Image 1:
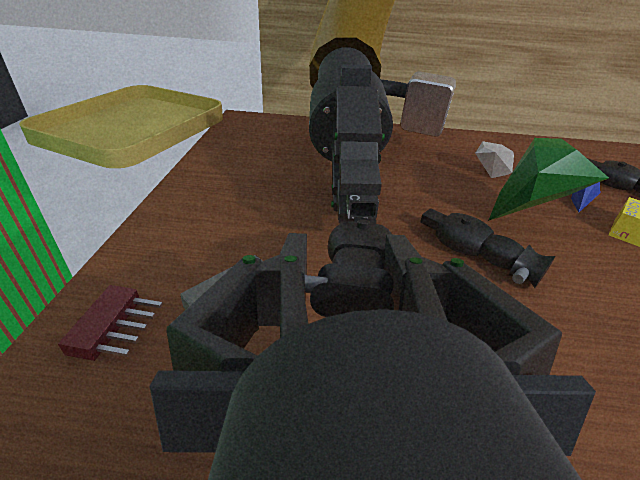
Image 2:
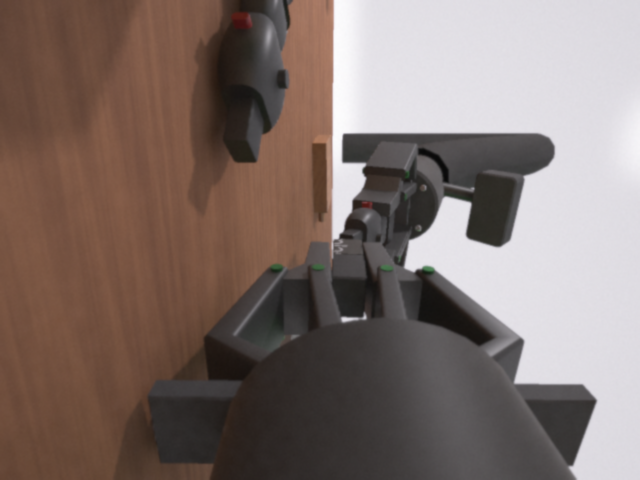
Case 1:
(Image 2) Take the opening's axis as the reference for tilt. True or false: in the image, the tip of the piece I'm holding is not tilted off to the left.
False
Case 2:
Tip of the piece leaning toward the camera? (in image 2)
Yes
